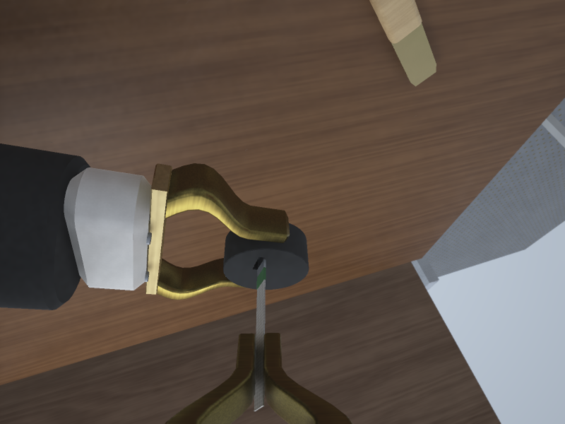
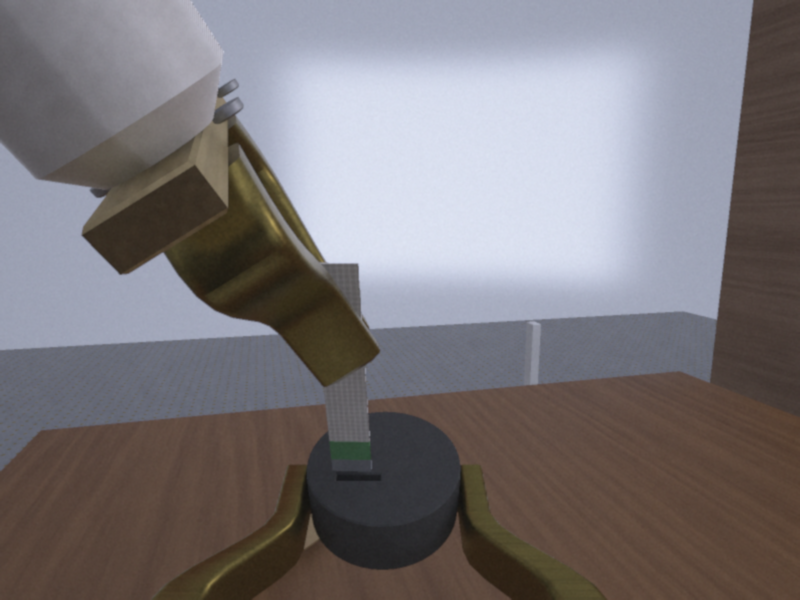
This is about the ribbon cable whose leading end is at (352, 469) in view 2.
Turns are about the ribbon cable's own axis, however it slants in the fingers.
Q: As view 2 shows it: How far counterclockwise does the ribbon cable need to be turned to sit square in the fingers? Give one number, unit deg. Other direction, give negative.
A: +19

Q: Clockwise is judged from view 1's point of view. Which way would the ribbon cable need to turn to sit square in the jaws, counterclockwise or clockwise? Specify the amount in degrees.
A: counterclockwise, 19°

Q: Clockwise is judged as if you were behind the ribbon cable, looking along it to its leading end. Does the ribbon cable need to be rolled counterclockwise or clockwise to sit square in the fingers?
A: counterclockwise
